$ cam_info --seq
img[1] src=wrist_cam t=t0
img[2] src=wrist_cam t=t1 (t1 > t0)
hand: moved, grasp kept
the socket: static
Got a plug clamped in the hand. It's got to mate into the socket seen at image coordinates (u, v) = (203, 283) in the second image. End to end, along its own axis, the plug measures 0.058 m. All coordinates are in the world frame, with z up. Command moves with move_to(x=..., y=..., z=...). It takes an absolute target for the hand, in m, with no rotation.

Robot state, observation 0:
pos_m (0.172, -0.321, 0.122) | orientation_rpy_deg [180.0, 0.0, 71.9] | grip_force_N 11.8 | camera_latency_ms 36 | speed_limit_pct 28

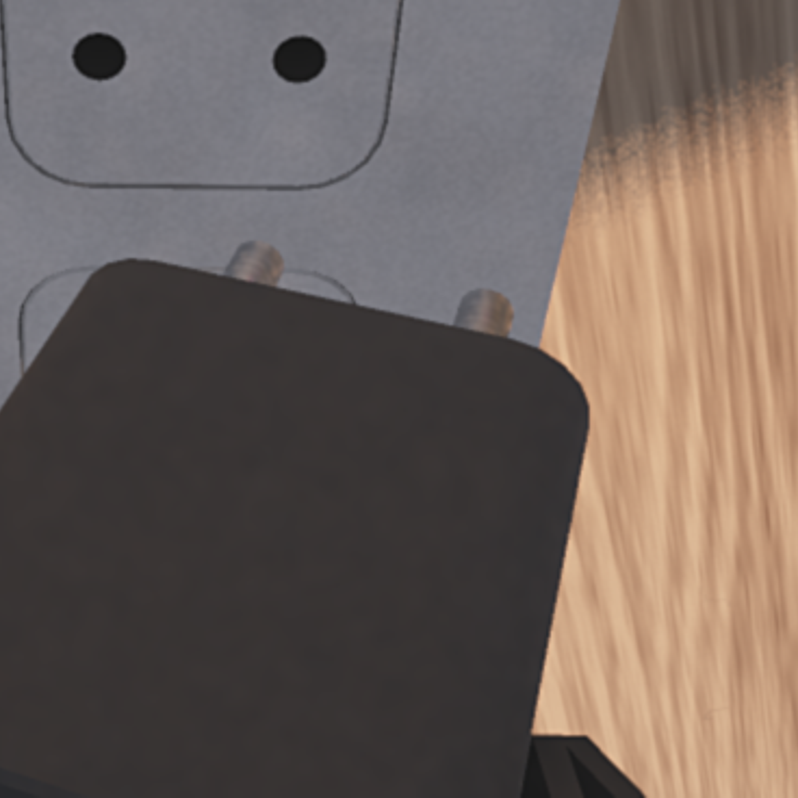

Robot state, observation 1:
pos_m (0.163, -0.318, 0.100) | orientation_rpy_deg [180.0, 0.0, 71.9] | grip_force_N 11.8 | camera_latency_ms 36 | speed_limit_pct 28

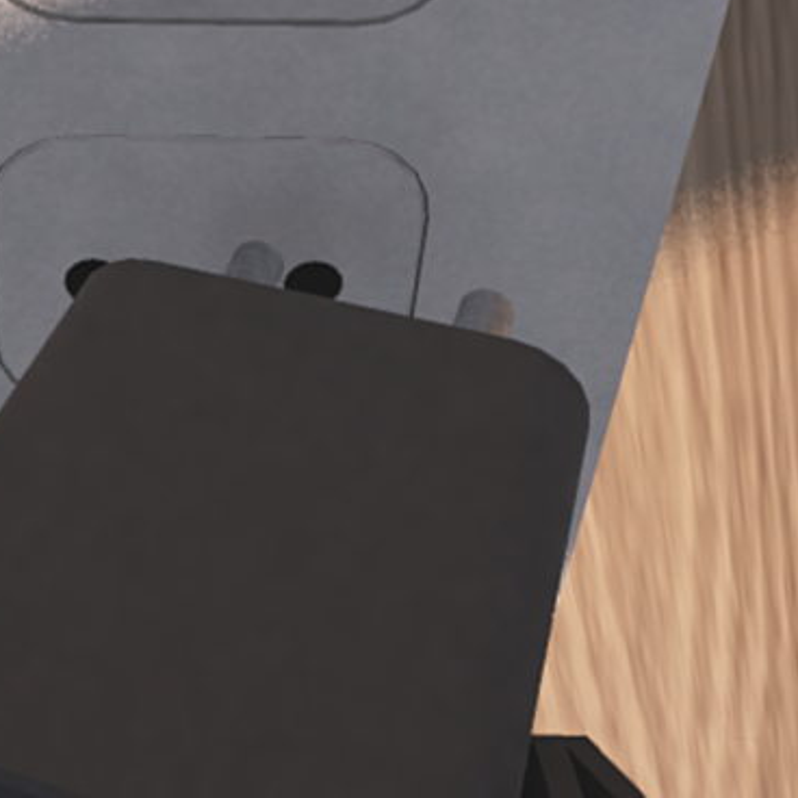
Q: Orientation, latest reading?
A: [180.0, 0.0, 71.9]

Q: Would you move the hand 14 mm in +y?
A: move_to(x=0.163, y=-0.304, z=0.100)

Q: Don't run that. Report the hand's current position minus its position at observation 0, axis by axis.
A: (-0.009, 0.003, -0.022)
